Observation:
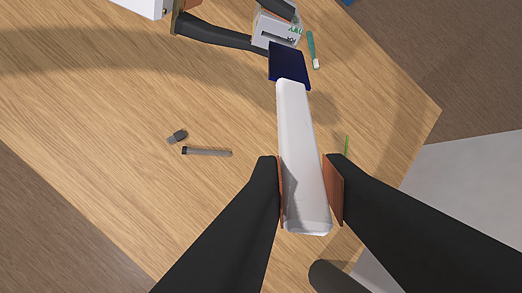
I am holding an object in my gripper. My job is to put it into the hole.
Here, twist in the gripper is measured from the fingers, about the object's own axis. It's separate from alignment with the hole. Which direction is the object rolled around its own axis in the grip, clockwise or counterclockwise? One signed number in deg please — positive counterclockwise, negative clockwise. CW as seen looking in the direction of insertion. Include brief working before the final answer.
Across its leading end, its midline runs from [269, 41] to [301, 51]
Square in the fingers, that would run from [268, 46] to [302, 45]
So it's rolled about 20° clockwise
Answer: -20
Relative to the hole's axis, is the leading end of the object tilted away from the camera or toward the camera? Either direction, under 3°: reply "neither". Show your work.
If it were straight, the object would be seen about 27° from end-on
It's seen about 26° from end-on
Its tail end leans 27 - 26 = 1° toward the camera, so its leading end points away from the camera
Answer: neither
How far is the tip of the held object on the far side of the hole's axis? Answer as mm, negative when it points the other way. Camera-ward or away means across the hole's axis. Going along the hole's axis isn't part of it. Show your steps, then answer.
Leading end at [285, 46], hole at [277, 38]
Gap along the axis ≈ 23.4 mm
Pushed straight in, it lands at [283, 33]
Its miss has a component of 4.4 px toward the camera
Scale that way ≈ 1.16 px/mm
Offset = 4.4 / 1.16 = 3.8 mm
Answer: -3.8
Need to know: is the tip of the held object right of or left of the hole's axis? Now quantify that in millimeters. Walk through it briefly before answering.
Leading end at [285, 46], hole at [277, 38]
Gap along the axis ≈ 23.4 mm
Pushed straight in, it lands at [283, 33]
Its miss has a component of 6.1 px right
Scale that way ≈ 1.2 px/mm
Offset = 6.1 / 1.2 = 5.1 mm
Answer: right, 5.1 mm
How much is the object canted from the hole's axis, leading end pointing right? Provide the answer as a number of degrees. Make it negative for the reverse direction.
1
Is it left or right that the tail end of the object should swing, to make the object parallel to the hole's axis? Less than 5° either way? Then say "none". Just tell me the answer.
none
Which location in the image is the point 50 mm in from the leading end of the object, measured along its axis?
[290, 84]
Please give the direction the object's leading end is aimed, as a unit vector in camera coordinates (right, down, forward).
[-0.01, -0.71, 0.71]
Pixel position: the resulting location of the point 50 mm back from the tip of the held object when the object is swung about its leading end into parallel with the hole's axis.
[291, 85]
